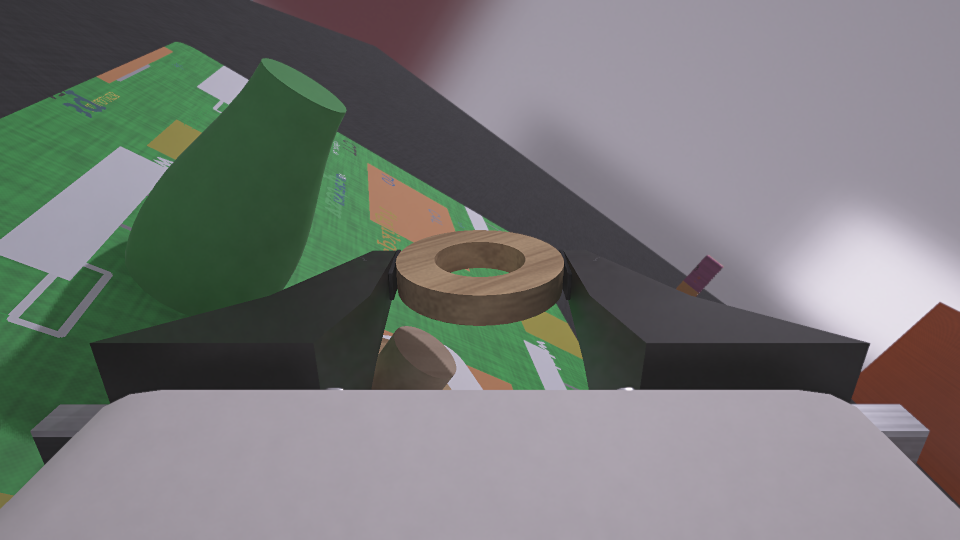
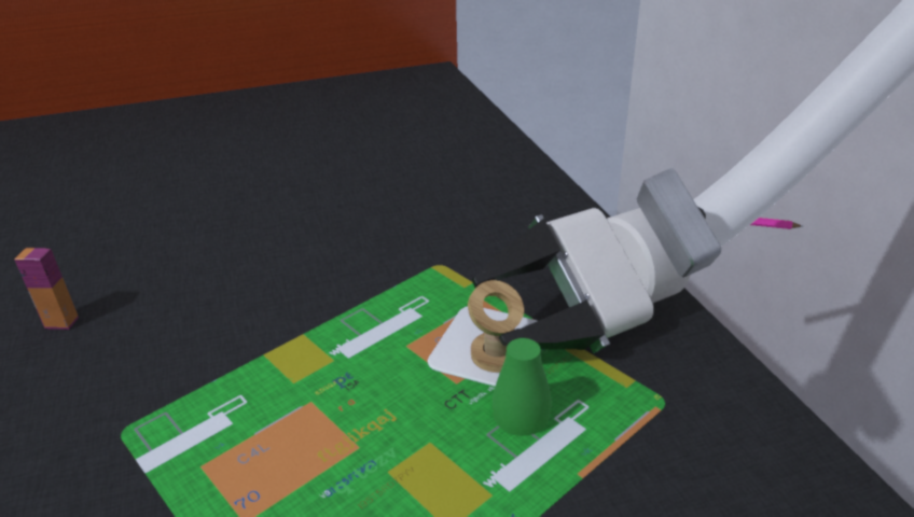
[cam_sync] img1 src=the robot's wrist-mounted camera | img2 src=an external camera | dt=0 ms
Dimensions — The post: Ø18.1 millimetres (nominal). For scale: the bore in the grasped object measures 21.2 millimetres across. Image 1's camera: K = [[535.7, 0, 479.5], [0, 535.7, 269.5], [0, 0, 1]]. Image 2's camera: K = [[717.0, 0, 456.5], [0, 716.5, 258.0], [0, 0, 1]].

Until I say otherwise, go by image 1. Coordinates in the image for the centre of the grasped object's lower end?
(479, 285)
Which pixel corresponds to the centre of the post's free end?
(425, 351)
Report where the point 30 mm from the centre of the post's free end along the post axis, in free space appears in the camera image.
(496, 257)
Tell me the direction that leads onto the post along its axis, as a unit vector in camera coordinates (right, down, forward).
[-0.57, 0.76, 0.31]
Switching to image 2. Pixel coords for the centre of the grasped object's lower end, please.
(494, 309)
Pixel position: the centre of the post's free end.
(497, 333)
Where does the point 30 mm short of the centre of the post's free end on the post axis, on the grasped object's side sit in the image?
(497, 300)
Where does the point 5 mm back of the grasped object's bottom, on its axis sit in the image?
(496, 307)
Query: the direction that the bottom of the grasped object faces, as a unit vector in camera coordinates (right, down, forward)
[-0.28, 0.42, 0.86]
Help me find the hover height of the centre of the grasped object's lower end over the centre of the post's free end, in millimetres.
21 mm
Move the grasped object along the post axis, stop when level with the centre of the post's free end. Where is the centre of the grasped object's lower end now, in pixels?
(493, 333)
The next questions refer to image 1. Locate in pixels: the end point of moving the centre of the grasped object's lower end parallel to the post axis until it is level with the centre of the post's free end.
(431, 350)
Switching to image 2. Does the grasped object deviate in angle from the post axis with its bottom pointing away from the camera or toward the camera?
away
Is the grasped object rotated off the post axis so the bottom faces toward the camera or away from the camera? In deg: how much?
away, 29.6°
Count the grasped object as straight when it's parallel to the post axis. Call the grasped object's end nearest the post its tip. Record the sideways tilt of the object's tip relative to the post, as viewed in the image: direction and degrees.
Left, 18.9°
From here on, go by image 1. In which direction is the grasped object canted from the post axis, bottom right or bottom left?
right
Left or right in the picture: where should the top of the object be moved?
Right
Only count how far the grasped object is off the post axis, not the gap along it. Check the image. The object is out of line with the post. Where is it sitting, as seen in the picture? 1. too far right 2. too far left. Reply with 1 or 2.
1
